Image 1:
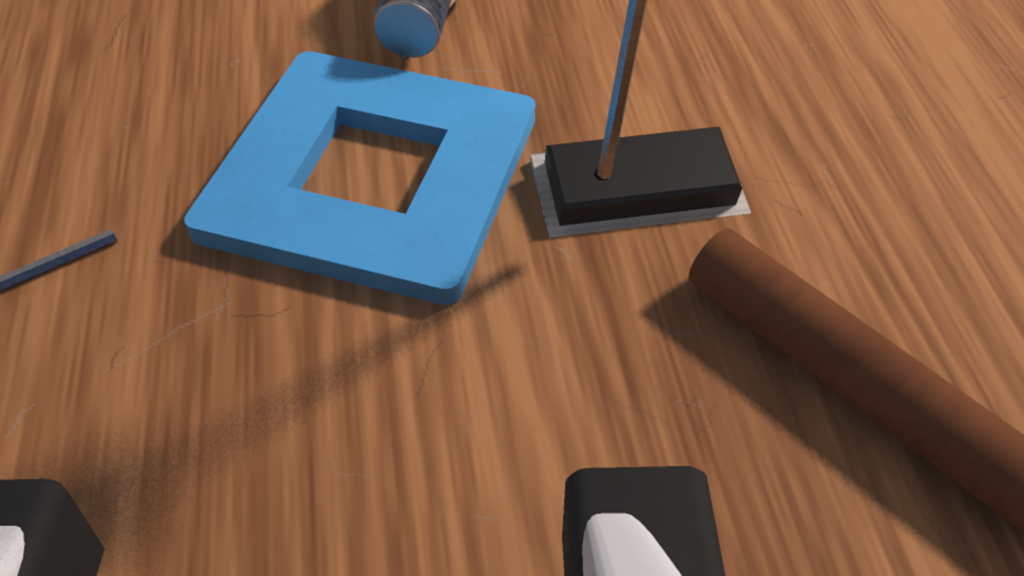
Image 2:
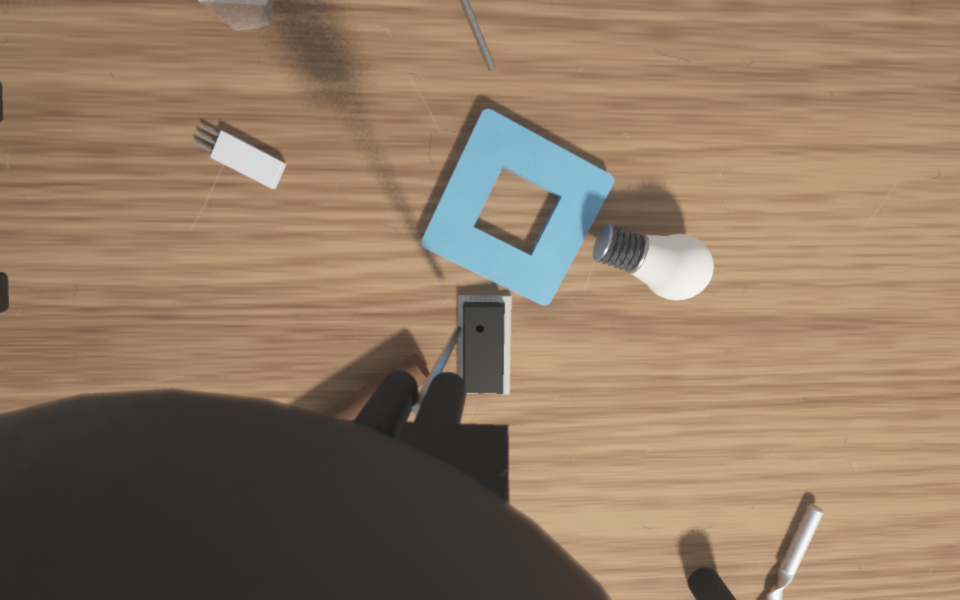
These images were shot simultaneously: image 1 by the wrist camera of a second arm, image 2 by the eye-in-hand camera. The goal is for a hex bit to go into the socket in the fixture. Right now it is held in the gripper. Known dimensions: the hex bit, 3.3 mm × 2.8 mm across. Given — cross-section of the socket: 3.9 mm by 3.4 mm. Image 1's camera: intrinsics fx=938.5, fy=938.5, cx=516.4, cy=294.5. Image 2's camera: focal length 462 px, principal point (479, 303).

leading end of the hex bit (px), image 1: (604, 173)
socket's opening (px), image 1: (601, 174)
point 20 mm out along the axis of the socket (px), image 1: (612, 112)
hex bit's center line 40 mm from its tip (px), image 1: (632, 31)
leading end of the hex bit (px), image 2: (458, 329)
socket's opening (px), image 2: (479, 328)
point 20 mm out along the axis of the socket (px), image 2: (477, 341)
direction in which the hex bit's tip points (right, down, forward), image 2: [0.09, -0.20, 0.98]
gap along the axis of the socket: 10.9 mm
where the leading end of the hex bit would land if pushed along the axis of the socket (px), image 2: (461, 323)
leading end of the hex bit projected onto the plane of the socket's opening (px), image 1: (599, 205)

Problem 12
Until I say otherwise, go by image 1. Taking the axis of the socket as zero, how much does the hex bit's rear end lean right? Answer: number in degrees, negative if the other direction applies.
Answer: 1

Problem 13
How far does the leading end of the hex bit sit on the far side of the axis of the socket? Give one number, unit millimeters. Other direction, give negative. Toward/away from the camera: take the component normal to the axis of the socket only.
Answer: -8.7

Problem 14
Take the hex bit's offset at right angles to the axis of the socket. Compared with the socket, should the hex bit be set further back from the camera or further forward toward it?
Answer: Further back

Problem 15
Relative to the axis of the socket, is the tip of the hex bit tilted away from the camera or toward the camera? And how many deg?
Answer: away, 2°
